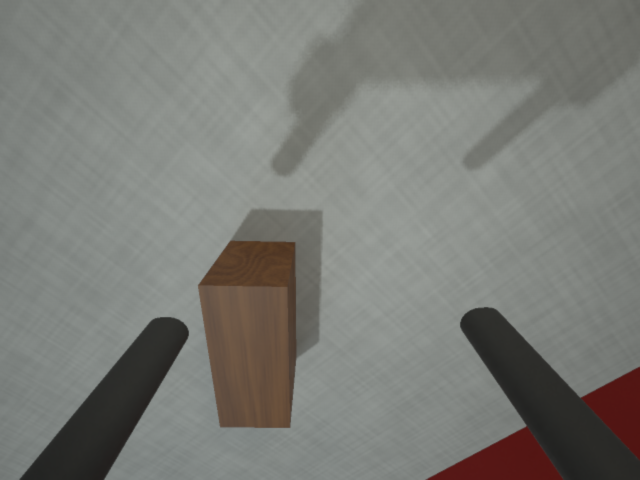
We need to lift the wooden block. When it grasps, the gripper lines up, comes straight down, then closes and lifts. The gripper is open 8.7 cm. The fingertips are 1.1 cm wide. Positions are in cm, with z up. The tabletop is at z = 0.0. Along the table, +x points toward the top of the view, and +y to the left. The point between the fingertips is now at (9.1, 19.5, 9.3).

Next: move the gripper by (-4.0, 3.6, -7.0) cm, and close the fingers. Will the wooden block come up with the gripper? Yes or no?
Yes

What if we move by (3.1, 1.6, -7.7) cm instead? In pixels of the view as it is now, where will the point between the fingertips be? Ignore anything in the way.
(291, 181)

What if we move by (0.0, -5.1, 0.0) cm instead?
(480, 322)

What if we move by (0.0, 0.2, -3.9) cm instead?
(317, 267)

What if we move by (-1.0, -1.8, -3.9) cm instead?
(360, 286)
